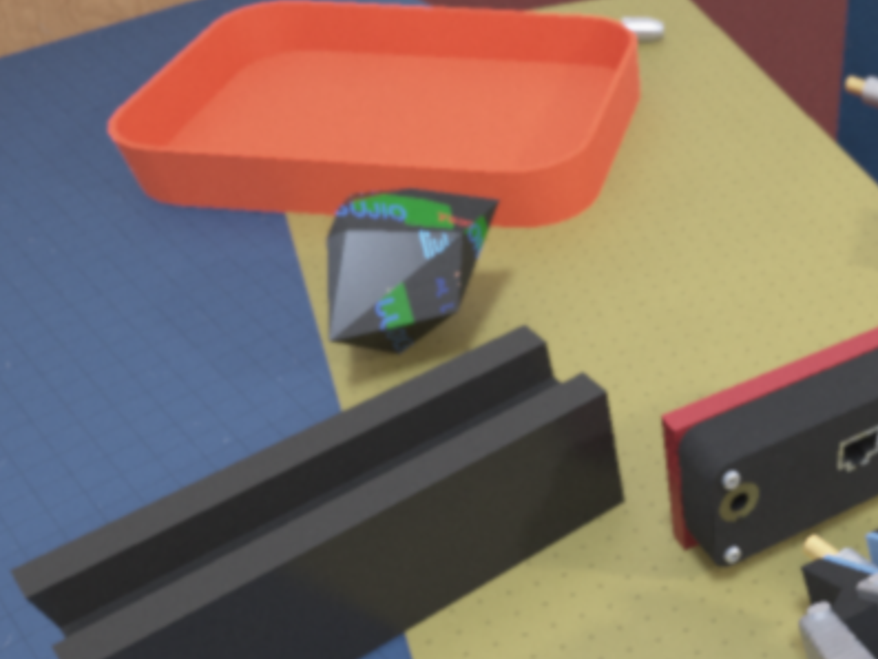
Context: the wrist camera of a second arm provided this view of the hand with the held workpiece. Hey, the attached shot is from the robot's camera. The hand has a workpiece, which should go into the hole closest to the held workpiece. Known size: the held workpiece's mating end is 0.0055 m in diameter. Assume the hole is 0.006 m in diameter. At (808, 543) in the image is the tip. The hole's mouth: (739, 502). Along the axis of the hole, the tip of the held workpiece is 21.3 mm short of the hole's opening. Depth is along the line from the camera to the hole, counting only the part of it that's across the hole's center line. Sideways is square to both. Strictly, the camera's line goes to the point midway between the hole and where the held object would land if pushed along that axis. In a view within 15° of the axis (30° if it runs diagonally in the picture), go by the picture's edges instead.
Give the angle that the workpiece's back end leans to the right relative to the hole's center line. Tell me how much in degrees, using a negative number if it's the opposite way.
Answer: 10
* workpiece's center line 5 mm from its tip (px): (822, 553)
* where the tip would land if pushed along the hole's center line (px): (762, 492)
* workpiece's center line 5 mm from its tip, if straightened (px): (820, 555)
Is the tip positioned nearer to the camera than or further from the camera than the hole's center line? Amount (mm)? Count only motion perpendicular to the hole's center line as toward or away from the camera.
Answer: 4.0 mm further
